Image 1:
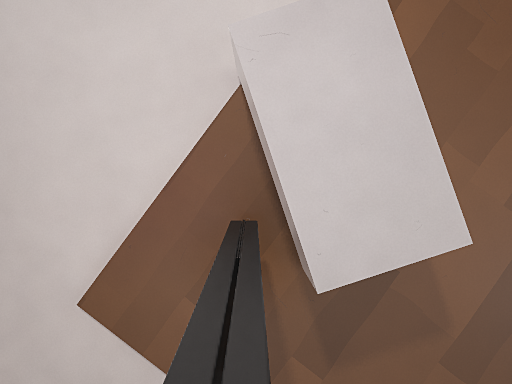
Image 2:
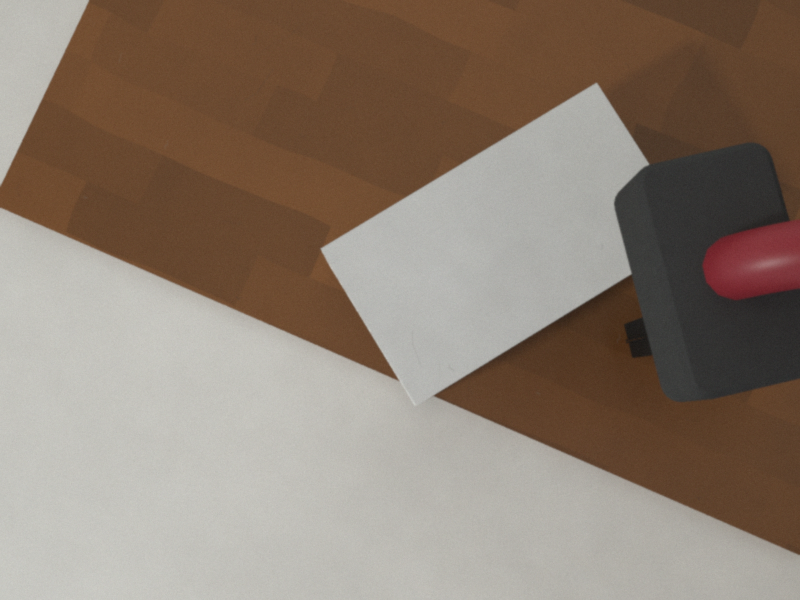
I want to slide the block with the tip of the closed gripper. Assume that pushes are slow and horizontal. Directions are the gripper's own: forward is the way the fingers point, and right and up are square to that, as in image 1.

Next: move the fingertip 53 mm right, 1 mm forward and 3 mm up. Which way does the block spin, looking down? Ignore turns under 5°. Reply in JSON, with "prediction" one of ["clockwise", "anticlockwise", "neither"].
{"prediction": "anticlockwise"}
